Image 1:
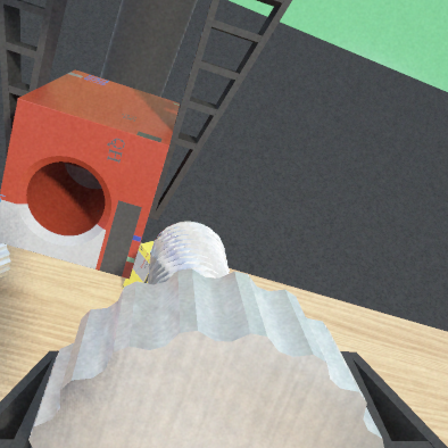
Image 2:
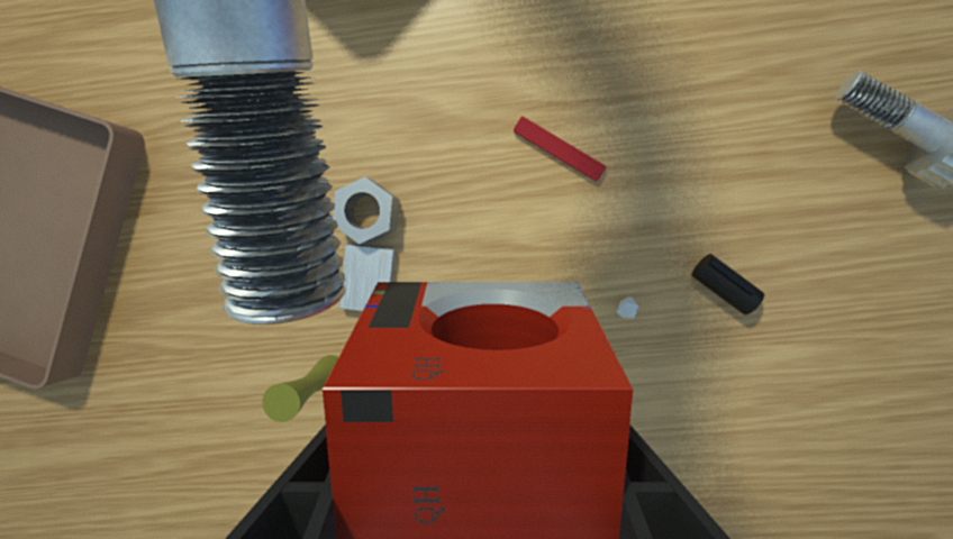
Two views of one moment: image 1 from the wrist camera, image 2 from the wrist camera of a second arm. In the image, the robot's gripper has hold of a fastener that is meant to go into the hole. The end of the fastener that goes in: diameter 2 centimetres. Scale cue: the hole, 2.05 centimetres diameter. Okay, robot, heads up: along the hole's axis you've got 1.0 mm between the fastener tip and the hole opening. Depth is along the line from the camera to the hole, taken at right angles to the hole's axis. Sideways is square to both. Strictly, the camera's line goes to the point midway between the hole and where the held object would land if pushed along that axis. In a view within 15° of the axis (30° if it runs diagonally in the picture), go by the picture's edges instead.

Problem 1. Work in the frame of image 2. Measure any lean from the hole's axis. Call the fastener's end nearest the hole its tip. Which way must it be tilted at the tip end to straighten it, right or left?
left
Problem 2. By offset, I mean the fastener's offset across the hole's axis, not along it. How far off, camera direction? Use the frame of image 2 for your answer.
9.9 mm too far from the camera.
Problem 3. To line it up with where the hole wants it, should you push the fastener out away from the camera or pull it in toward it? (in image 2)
Pull in
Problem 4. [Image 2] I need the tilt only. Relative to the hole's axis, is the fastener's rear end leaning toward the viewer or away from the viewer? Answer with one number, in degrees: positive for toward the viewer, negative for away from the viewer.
2
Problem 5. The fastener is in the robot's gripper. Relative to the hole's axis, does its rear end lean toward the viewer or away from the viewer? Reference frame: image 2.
Toward
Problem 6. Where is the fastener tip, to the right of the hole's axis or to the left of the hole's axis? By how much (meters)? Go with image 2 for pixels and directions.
Left, 0.0334 m
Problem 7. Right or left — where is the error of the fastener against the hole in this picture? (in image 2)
Left
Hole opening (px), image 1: [64, 202]
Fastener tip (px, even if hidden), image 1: [187, 254]
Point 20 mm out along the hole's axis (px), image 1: [43, 231]
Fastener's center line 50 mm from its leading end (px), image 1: [195, 360]
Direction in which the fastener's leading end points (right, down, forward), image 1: [-0.05, -0.36, 0.93]
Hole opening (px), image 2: [494, 315]
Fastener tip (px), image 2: [287, 300]
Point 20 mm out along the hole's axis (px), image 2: [496, 192]
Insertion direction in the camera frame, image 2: [0.00, 0.95, 0.31]
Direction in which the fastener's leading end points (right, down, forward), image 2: [0.05, 0.94, 0.35]
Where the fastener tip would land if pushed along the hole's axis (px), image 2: [288, 306]
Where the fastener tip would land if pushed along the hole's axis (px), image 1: [187, 253]
